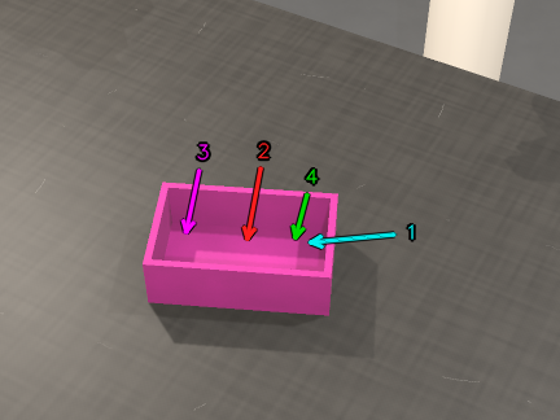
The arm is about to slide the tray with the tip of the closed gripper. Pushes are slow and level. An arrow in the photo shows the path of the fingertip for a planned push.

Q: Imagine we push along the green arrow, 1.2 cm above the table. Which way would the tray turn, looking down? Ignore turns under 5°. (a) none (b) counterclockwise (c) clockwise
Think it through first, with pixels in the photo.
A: The push goes from (307, 194) to (295, 237).
In the photo, it goes mostly down.
The center of mass is at (244, 252).
The push's line passes right of the center of mass.
Pushing down, right of the center of mass, turns it clockwise.
Answer: c
